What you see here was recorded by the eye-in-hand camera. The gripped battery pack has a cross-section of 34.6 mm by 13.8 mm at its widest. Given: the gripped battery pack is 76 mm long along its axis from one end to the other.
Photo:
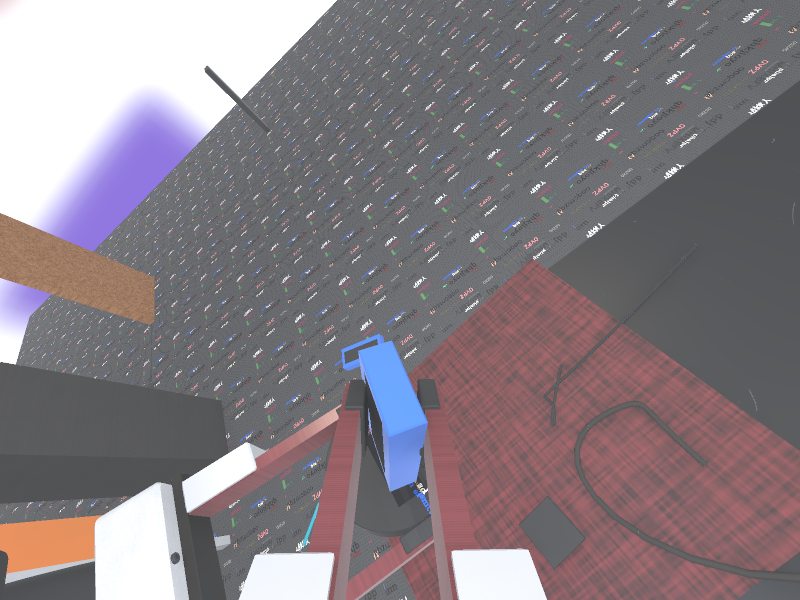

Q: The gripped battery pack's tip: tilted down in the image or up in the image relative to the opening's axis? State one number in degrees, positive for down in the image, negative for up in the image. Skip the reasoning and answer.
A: 1.8
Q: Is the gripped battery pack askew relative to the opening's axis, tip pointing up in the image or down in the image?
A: down
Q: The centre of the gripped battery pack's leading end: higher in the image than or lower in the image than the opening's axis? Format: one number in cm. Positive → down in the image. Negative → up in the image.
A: -0.3
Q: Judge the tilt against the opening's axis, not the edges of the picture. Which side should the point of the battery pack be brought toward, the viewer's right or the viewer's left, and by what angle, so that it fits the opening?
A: The viewer's right, 3.6°
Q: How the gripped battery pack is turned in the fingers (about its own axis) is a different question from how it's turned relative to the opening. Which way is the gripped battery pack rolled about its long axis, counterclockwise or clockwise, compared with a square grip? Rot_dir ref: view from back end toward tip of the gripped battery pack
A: counterclockwise
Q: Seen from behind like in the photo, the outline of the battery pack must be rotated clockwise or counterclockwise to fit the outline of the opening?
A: counterclockwise
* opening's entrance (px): (394, 461)
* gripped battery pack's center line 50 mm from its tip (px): (390, 412)
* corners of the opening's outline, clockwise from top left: (363, 438), (391, 421), (429, 486), (399, 507)
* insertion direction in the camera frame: [0.05, 0.63, 0.78]
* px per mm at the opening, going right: 1.9
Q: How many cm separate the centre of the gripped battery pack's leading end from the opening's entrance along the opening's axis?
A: Hard to tell when looking along the axis: roughly 0.2 to 2.3 cm. A look from the side would settle it.
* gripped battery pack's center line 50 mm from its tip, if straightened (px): (383, 416)
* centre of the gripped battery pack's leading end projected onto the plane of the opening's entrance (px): (392, 455)
